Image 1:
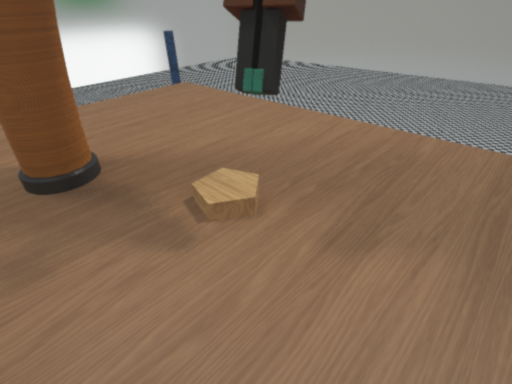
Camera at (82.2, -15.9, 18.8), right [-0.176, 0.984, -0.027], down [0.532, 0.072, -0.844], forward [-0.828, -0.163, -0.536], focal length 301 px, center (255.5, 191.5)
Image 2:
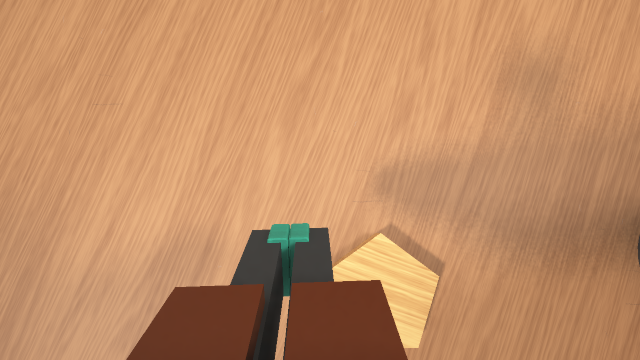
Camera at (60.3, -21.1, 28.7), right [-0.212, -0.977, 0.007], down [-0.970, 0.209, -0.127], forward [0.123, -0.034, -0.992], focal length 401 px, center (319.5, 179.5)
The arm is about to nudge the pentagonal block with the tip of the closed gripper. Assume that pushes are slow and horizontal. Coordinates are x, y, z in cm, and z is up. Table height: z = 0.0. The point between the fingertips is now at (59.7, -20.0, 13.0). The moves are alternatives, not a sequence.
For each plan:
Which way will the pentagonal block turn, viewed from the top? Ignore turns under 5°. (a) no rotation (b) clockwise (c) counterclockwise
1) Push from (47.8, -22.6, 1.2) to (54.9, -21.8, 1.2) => b
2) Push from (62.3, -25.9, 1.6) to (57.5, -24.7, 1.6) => a
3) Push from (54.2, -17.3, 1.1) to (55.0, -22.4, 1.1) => a
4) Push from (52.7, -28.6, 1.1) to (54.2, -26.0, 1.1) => a
